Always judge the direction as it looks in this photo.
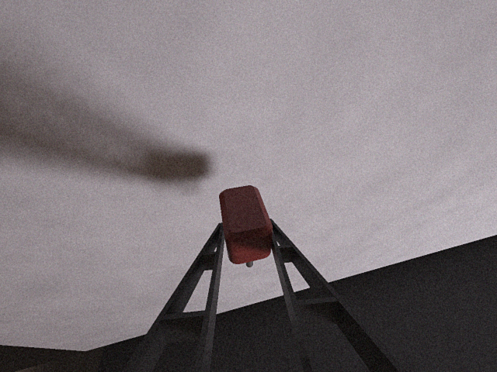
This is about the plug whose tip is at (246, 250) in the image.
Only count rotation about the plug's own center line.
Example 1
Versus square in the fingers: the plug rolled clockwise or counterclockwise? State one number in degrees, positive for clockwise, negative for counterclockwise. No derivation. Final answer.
-8

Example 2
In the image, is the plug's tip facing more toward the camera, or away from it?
Away

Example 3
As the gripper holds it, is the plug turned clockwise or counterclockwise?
Counterclockwise
